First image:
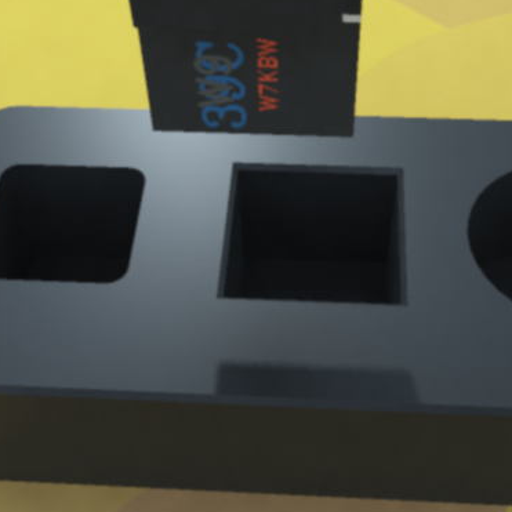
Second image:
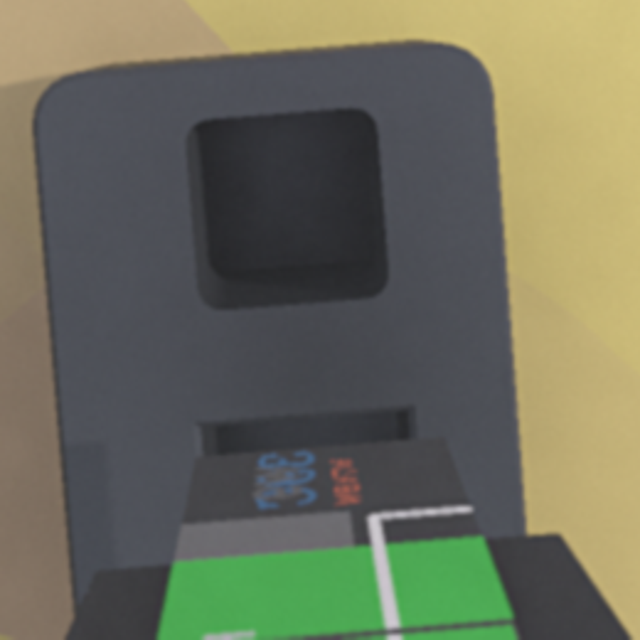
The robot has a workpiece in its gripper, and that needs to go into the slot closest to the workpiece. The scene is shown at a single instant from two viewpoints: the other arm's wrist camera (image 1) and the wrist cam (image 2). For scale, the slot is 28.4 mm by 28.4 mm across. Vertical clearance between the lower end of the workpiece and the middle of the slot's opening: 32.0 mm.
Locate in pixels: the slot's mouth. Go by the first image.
[314, 229]
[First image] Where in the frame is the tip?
[259, 73]
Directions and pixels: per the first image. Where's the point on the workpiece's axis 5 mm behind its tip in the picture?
[258, 45]
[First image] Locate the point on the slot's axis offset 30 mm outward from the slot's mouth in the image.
[318, 94]
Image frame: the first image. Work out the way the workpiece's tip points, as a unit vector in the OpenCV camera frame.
[0.02, 0.63, 0.77]
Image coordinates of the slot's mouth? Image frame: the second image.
[312, 524]
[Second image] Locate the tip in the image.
[329, 566]
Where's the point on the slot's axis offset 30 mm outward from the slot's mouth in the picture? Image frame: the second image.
[318, 635]
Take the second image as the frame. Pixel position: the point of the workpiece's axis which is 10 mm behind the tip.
[333, 610]
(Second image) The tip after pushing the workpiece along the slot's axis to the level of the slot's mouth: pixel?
[321, 460]
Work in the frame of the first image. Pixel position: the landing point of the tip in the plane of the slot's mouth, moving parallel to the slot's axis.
[264, 219]
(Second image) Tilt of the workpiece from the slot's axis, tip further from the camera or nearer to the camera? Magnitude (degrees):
0.0°
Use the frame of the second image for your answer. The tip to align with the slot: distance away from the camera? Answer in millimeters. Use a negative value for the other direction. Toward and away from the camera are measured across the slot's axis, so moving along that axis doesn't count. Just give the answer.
8.6
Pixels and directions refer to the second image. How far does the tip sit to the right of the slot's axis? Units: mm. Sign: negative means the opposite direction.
1.7
